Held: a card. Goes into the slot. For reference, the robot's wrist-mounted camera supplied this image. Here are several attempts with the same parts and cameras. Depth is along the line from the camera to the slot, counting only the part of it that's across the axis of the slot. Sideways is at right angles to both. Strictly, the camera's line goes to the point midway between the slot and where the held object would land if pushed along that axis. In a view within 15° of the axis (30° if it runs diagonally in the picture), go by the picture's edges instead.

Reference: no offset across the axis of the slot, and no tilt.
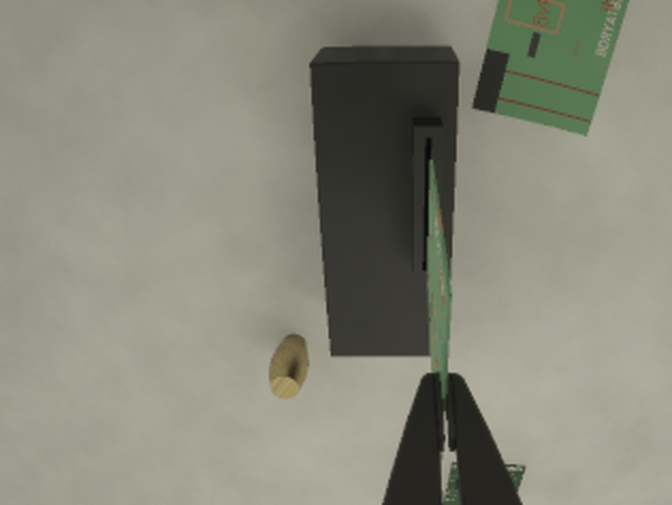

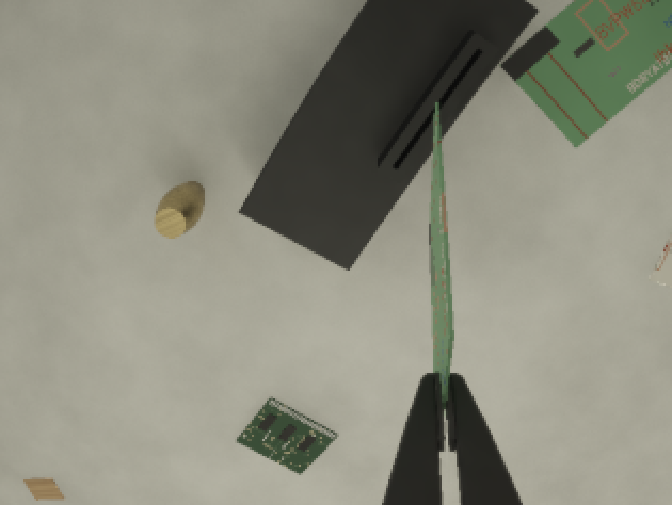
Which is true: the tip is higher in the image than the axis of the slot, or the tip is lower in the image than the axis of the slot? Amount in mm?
lower, 13.2 mm

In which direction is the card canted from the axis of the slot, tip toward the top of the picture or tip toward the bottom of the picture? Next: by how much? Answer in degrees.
up, 20°
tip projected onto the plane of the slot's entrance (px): (426, 143)
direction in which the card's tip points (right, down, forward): [0.00, -0.86, 0.51]

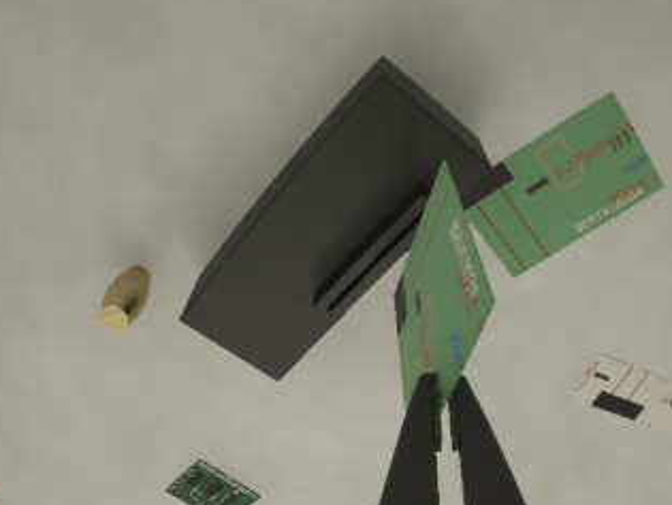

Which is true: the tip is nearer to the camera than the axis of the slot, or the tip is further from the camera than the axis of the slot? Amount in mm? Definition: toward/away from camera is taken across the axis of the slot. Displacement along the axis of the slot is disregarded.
nearer, 17.4 mm

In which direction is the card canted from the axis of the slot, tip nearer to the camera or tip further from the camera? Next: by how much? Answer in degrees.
0°
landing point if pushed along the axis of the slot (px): (416, 218)
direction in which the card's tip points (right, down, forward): [-0.06, -0.67, 0.74]

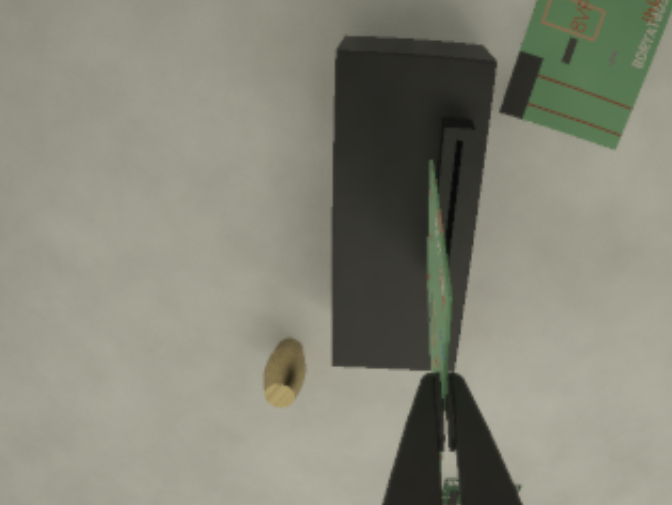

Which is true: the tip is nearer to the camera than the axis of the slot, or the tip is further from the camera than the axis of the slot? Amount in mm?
further, 3.1 mm

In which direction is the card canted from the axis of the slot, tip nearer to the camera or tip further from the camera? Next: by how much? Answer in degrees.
0°
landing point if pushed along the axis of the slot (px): (428, 225)
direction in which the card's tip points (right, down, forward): [0.00, -0.66, 0.75]

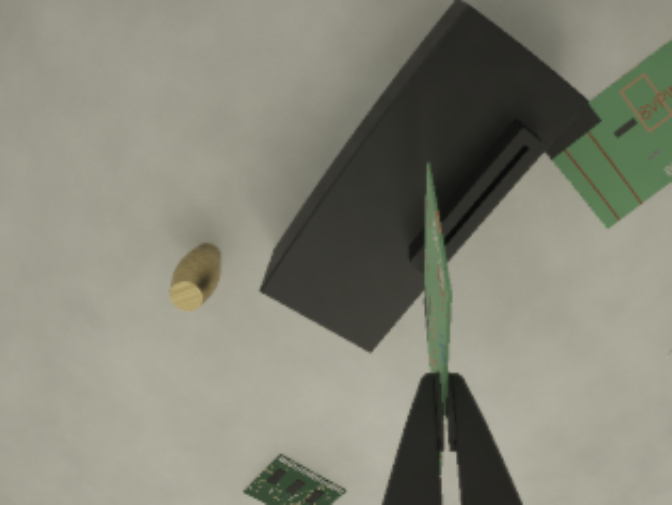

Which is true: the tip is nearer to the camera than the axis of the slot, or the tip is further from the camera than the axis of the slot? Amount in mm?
further, 6.0 mm

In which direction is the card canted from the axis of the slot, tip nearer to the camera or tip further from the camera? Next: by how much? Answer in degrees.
0°
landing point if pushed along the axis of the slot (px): (426, 232)
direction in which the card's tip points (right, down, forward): [-0.01, -0.65, 0.76]

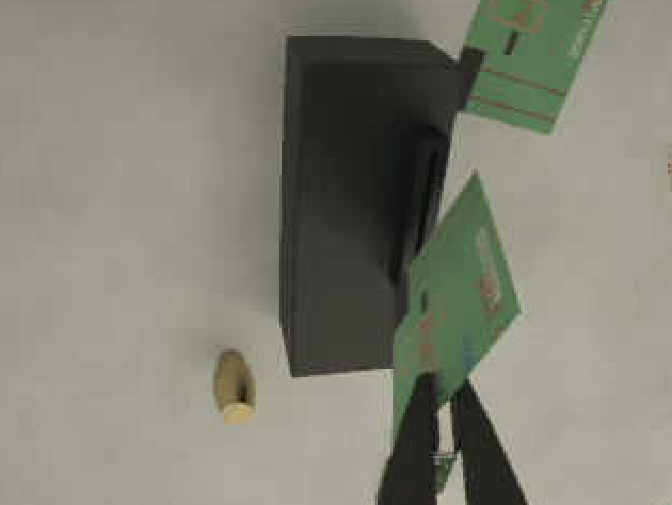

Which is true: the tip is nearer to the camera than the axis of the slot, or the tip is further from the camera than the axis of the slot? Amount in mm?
further, 2.3 mm

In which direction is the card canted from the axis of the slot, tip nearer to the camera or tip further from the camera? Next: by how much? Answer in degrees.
further, 13°
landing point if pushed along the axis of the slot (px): (429, 226)
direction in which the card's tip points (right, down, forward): [0.00, -0.66, 0.75]

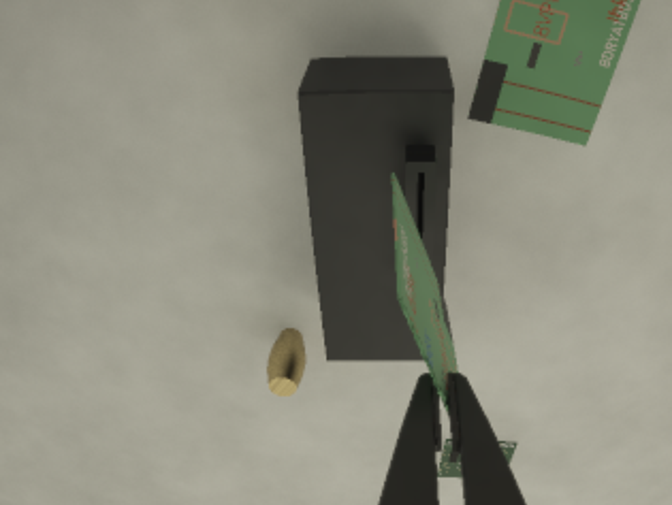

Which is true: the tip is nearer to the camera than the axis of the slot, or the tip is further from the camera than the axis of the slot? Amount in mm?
nearer, 8.4 mm

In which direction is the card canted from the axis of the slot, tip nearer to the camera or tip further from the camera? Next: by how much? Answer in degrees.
further, 11°
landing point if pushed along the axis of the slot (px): (419, 218)
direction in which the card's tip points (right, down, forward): [-0.03, -0.62, 0.78]

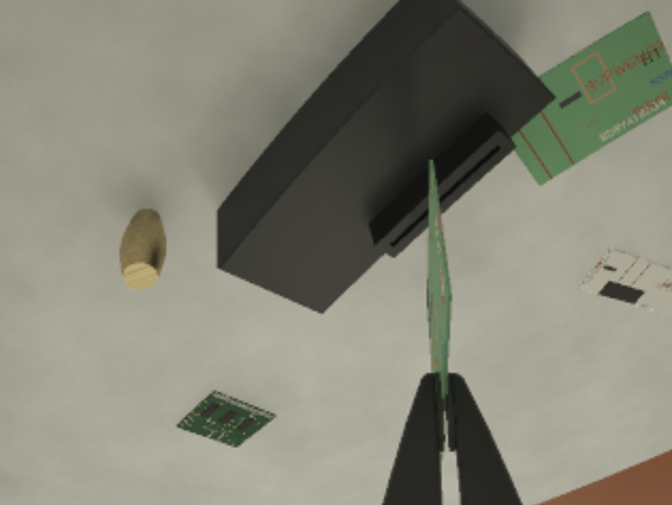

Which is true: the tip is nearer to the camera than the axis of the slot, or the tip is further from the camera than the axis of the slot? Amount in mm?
further, 0.4 mm

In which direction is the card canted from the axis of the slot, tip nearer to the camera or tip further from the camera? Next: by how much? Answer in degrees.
further, 18°
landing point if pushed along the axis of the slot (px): (419, 208)
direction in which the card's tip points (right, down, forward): [0.00, -0.66, 0.75]
